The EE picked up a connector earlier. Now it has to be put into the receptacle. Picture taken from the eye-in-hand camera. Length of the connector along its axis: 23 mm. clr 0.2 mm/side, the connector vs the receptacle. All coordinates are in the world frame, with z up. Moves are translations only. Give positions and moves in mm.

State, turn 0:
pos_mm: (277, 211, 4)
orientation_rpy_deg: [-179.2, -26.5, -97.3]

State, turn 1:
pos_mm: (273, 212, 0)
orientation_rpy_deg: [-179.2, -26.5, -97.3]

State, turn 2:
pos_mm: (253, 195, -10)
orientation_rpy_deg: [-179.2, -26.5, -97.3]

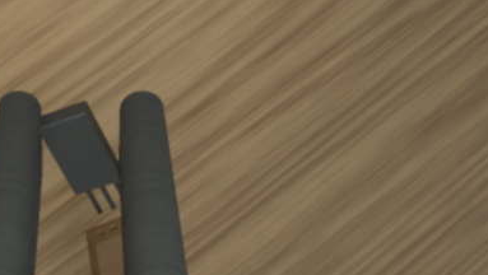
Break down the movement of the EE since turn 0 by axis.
(-24, -16, -14)
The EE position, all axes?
(253, 195, -10)
